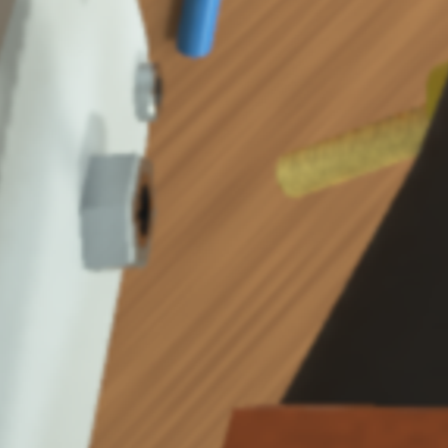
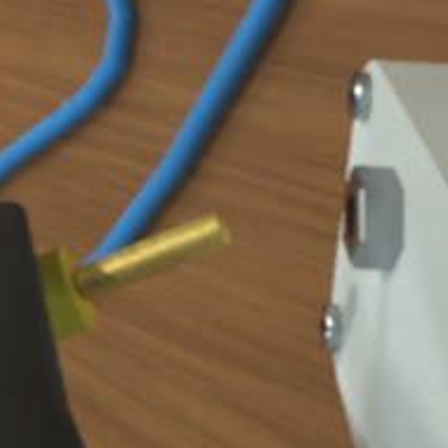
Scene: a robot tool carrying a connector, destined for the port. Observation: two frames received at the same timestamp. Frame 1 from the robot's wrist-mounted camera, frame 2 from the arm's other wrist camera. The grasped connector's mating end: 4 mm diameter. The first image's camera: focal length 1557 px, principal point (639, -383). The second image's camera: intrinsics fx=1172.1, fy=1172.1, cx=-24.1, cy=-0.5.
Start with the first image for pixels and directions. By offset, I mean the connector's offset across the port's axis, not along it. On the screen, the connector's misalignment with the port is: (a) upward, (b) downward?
(a) upward

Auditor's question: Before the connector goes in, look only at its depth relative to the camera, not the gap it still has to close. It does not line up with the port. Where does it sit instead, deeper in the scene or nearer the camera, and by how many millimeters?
Nearer the camera, 2 mm

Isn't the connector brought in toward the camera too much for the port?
Yes

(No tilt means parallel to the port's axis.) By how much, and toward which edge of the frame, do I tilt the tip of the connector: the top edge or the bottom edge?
13° toward the top edge

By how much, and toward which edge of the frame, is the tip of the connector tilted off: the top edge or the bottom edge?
13° toward the bottom edge

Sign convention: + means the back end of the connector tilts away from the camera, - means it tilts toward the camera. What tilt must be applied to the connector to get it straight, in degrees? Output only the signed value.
+25

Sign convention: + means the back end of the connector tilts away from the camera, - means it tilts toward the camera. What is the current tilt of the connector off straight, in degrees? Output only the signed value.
-25
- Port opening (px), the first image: (144, 210)
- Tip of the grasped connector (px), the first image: (284, 177)
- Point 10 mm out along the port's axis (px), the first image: (254, 201)
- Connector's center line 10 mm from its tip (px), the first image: (377, 144)
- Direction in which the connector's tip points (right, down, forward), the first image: [-0.89, 0.38, 0.24]
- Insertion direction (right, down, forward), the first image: [-1.00, 0.05, -0.09]
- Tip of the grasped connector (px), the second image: (225, 226)
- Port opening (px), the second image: (350, 215)
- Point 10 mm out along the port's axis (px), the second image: (256, 209)
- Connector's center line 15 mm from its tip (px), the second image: (101, 276)
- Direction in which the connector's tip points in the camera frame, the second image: [0.89, -0.41, -0.18]
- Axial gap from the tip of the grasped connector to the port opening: 13 mm
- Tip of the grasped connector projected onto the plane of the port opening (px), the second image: (347, 235)
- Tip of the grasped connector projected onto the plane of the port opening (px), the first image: (139, 188)

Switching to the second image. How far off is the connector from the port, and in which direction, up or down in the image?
2 mm down

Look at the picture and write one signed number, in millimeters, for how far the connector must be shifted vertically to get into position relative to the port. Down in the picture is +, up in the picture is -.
-2 mm

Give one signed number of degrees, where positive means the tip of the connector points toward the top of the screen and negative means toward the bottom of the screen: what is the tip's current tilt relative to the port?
26

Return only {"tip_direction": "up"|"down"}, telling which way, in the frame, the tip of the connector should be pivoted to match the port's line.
{"tip_direction": "down"}
